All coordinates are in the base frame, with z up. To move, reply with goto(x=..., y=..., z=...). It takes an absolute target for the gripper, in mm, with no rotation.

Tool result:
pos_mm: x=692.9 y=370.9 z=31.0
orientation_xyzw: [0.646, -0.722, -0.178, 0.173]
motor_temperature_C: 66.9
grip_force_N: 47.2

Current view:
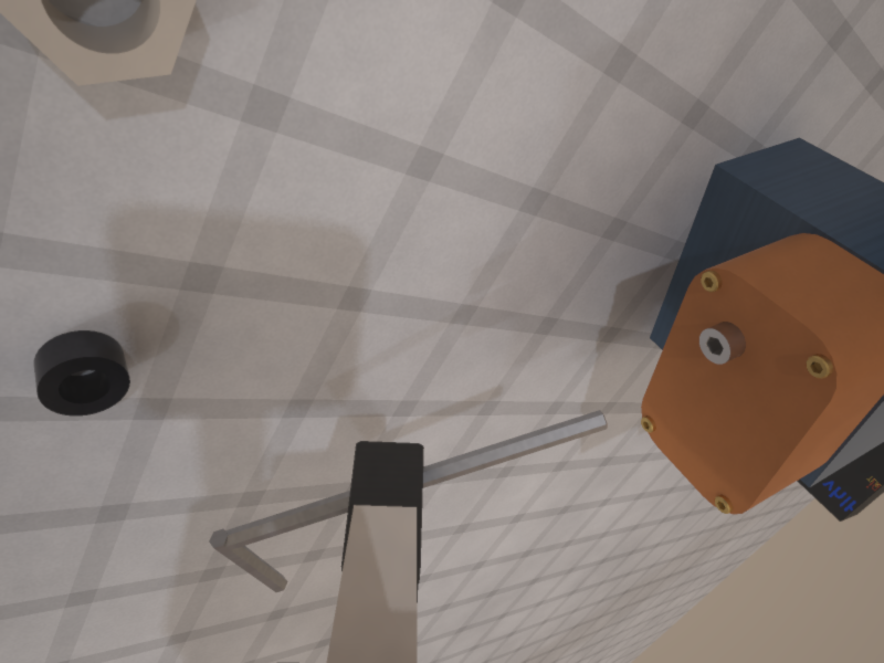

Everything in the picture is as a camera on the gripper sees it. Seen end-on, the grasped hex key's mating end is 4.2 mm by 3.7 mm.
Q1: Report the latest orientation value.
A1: [0.646, -0.722, -0.178, 0.173]

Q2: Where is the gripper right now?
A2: x=692.9 y=370.9 z=31.0
